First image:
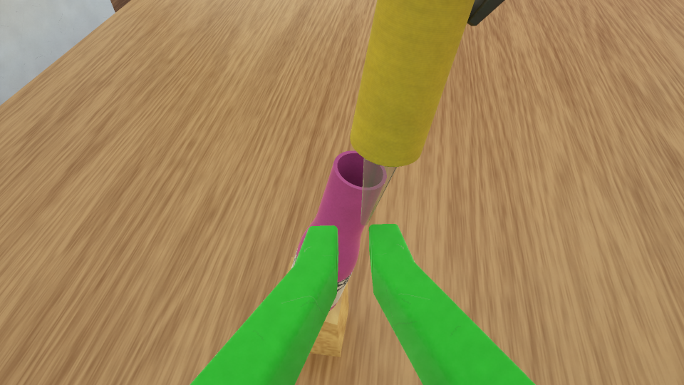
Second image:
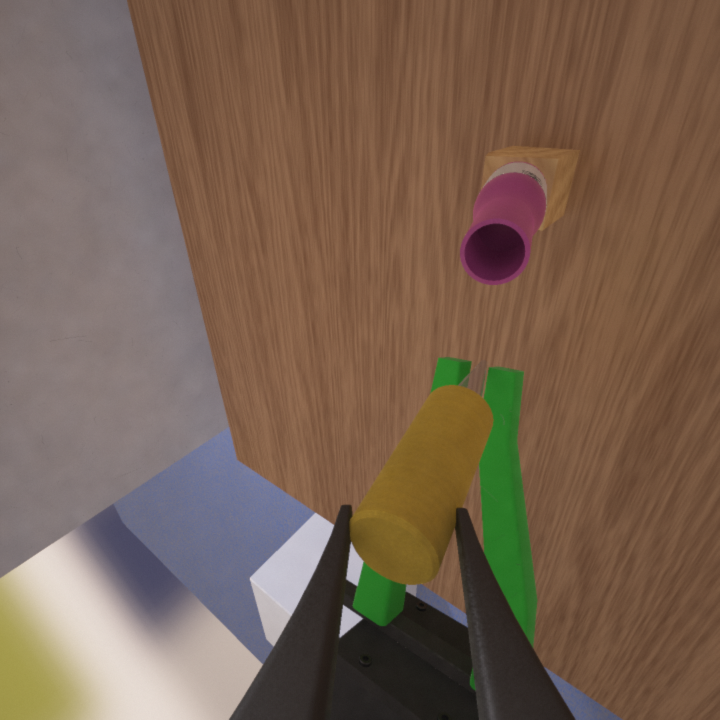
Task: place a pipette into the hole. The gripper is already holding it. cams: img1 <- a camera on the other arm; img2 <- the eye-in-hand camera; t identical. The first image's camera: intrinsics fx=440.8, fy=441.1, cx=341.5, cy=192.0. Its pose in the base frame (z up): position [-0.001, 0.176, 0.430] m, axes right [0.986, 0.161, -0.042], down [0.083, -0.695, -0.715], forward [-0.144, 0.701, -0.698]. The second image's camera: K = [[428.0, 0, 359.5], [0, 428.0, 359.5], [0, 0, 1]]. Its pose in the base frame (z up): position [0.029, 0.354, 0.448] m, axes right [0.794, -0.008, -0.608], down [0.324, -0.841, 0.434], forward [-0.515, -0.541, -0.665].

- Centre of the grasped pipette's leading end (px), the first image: [364, 223]
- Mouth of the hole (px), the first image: [360, 169]
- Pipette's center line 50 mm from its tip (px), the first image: [400, 90]
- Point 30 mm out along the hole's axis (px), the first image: [383, 110]
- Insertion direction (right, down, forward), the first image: [-0.24, 0.66, 0.71]
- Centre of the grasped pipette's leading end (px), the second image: [484, 362]
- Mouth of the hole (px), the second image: [494, 253]
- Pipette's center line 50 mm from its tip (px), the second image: [440, 449]
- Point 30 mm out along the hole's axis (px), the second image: [482, 287]
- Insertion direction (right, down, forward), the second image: [0.35, -0.51, 0.78]
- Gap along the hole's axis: 10 mm
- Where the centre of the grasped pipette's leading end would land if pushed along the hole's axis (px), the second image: [487, 348]
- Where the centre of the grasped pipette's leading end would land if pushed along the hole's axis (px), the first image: [355, 241]
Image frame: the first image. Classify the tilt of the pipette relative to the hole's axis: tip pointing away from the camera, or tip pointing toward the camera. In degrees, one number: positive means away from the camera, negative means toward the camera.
-1
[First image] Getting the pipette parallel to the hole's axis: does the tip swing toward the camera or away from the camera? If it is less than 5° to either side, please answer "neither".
neither
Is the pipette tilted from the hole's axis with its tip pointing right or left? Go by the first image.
Right
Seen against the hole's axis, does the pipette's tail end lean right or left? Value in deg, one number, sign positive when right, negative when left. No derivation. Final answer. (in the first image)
-6
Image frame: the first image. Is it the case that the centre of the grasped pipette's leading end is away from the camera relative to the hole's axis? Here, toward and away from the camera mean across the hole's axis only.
No
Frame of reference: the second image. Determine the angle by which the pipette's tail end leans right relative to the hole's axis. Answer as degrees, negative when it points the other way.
-6
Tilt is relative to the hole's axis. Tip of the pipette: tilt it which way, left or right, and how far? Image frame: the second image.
6° to the left
